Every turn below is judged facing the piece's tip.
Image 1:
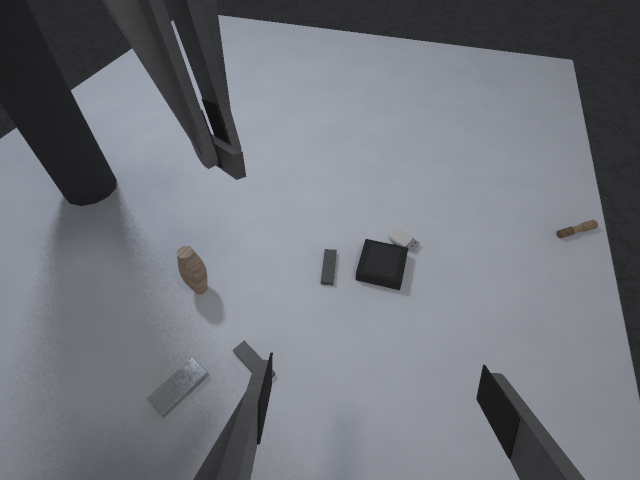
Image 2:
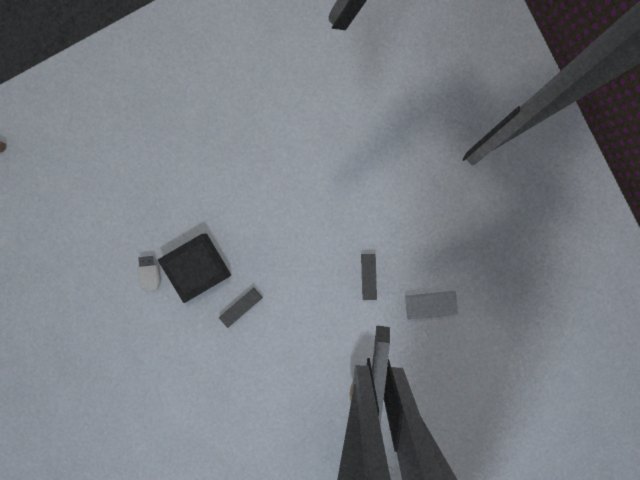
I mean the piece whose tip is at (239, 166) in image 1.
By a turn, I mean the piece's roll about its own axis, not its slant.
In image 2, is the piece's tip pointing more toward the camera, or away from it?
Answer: toward
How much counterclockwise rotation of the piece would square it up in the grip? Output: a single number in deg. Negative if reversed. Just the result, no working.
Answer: 9
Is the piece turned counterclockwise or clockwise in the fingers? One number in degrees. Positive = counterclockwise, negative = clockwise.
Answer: -9
